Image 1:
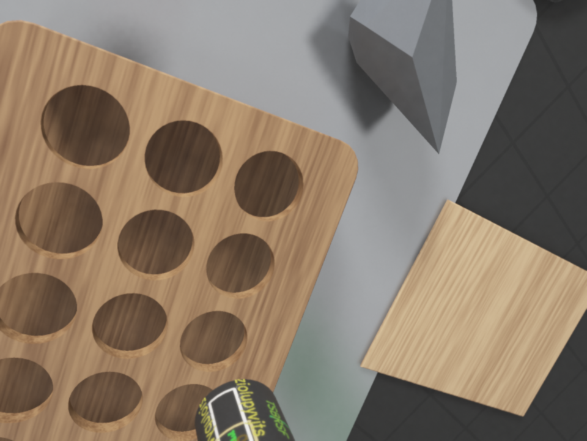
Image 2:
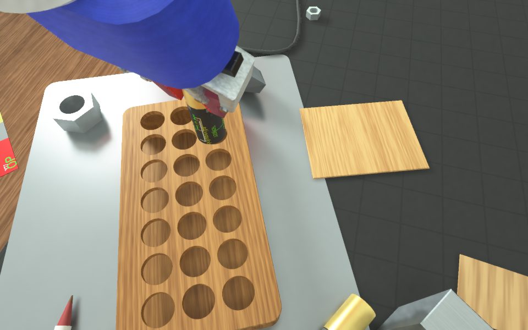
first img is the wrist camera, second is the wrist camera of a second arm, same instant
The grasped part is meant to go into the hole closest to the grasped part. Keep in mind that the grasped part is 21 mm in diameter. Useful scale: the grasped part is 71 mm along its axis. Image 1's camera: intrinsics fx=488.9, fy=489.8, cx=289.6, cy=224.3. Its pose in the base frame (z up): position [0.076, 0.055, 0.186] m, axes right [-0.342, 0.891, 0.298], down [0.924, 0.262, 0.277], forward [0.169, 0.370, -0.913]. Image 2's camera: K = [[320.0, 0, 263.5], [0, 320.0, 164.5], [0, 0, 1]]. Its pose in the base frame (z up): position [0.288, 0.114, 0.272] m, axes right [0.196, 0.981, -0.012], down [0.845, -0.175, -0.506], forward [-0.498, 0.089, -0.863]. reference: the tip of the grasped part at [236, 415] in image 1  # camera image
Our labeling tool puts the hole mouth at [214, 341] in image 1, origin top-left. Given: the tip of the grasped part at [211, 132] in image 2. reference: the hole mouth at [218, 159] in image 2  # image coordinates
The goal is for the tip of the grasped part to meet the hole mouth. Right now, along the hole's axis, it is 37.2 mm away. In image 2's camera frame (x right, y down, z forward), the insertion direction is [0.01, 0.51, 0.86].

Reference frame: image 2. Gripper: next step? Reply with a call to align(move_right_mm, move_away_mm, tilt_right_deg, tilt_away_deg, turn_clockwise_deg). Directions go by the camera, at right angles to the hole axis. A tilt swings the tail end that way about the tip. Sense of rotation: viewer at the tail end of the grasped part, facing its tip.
align(0.2, -0.1, 0, 0, 0)
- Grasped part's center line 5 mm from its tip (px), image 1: [241, 428]
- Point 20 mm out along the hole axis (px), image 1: [225, 377]
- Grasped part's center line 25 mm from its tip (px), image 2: [205, 110]
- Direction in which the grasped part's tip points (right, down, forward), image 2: [0.01, 0.50, 0.86]
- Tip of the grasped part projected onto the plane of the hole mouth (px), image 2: [218, 159]
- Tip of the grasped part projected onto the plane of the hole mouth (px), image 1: [213, 341]
